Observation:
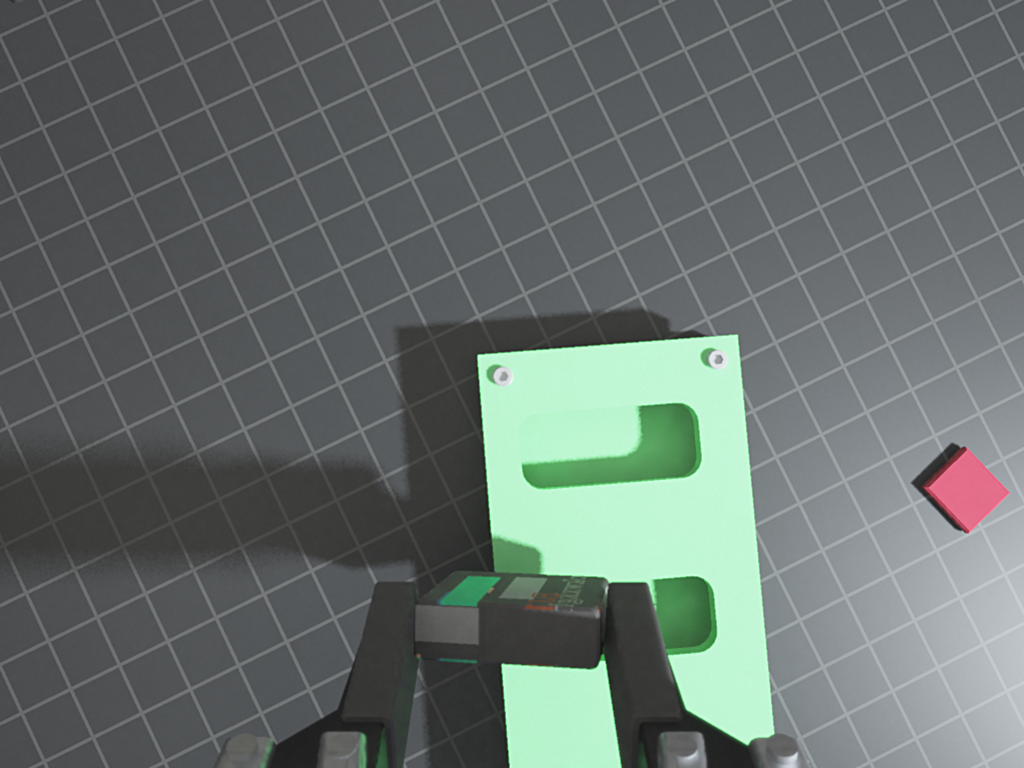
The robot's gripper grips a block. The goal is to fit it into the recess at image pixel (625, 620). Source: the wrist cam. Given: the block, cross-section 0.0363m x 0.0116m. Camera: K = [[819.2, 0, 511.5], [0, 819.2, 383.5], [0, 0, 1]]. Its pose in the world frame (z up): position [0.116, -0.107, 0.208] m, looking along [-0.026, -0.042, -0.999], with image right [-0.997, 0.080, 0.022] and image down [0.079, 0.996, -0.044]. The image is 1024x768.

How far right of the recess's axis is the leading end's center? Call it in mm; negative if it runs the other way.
-23
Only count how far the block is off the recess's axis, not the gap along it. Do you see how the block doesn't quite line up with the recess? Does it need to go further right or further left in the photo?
It needs to go further right.
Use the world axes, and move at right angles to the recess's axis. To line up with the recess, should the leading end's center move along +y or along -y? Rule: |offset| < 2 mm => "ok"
+y
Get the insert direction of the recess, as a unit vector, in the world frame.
[0.00, 0.00, -1.00]
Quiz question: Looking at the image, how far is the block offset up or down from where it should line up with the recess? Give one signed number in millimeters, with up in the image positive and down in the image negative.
+6 mm
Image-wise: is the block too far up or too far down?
Too far up
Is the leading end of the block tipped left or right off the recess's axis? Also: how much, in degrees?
Right, 12°
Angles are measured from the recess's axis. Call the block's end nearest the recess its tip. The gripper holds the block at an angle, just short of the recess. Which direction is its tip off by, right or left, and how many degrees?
Right, 12 degrees
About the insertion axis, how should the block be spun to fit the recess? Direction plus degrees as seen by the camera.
CCW 5°
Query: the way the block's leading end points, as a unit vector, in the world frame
[-0.21, 0.00, -0.98]
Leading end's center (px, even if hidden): (529, 598)
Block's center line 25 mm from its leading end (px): (508, 628)
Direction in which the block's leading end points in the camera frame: [0.18, 0.02, 0.98]
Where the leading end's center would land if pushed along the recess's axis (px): (528, 592)
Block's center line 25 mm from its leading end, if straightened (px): (534, 626)
